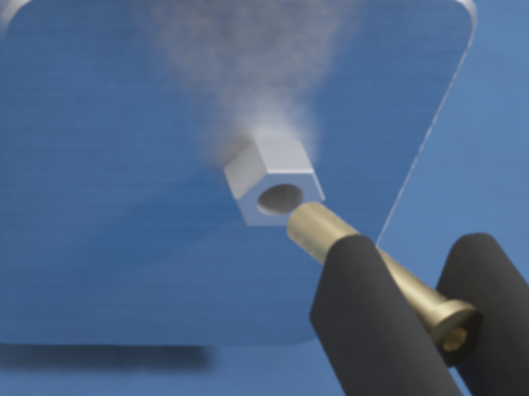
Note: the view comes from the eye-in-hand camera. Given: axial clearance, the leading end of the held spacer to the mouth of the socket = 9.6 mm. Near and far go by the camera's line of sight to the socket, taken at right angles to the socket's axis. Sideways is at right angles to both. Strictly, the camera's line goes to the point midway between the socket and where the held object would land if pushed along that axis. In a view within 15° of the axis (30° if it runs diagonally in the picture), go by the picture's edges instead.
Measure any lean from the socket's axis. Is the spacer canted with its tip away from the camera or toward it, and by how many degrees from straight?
Tip away from the camera, 6°
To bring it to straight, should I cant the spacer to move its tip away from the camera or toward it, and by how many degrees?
Tip toward the camera, 6°
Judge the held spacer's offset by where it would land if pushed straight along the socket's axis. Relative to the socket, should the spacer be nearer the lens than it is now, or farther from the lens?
Farther
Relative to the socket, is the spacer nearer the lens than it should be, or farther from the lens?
Nearer
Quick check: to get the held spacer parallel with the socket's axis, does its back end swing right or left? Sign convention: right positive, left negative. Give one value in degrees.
-21
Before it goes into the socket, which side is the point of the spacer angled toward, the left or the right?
It's angled toward the left.
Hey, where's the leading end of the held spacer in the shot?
(306, 221)
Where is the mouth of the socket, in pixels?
(280, 199)
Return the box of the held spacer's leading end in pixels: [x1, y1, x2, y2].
[286, 202, 326, 241]
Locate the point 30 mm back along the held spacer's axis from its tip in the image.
(441, 329)
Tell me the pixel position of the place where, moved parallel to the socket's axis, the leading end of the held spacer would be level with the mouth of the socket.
(288, 180)
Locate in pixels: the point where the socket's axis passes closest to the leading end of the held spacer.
(297, 241)
